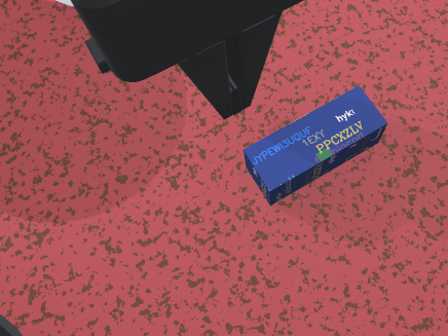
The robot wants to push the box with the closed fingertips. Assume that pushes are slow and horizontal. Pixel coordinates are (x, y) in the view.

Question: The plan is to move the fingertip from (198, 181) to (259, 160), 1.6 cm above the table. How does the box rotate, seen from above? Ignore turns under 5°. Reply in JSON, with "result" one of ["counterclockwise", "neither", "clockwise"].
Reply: {"result": "neither"}
